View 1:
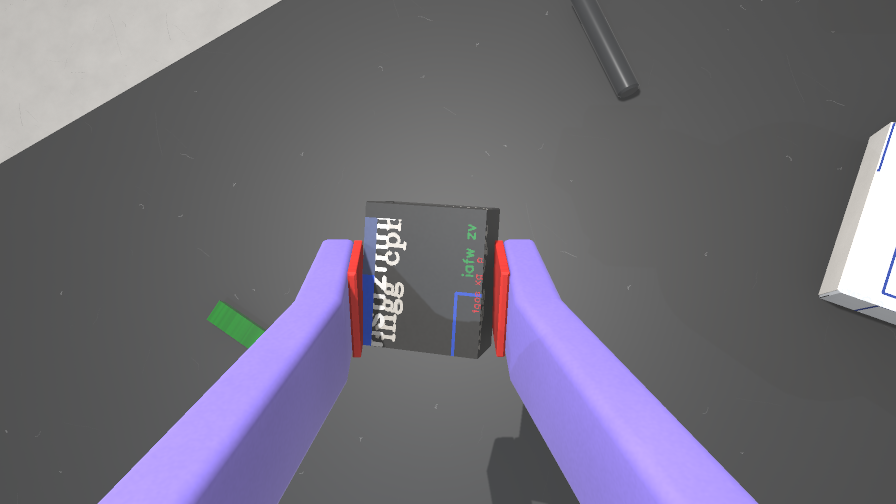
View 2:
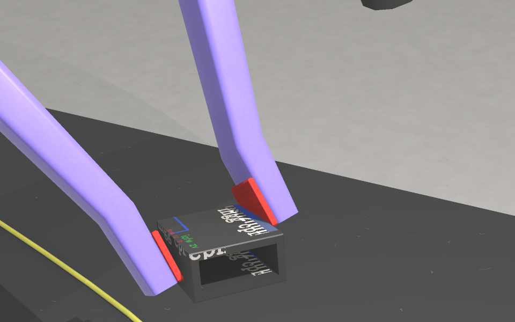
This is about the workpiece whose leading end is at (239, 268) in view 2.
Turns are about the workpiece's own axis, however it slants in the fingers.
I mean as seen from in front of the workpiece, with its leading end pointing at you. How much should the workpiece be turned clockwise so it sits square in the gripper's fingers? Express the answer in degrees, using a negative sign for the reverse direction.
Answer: -17
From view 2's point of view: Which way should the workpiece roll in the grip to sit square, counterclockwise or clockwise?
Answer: Counterclockwise
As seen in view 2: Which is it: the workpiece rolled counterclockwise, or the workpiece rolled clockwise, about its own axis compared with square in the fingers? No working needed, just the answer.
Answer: Clockwise
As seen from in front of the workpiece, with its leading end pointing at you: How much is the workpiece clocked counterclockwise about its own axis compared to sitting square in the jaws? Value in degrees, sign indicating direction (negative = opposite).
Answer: -17
